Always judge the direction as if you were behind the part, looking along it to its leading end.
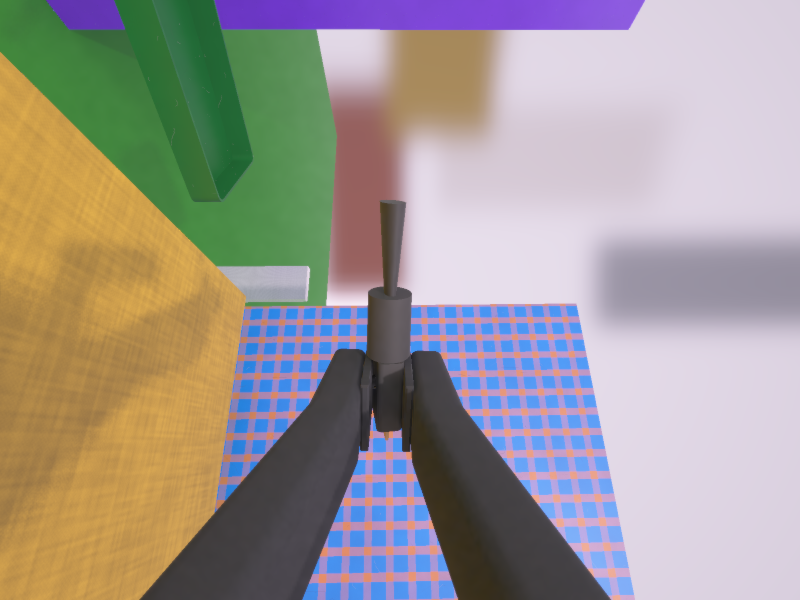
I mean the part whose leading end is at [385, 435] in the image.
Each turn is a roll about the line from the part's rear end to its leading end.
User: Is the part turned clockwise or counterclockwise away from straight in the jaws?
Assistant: counterclockwise
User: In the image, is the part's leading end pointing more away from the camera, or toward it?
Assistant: away
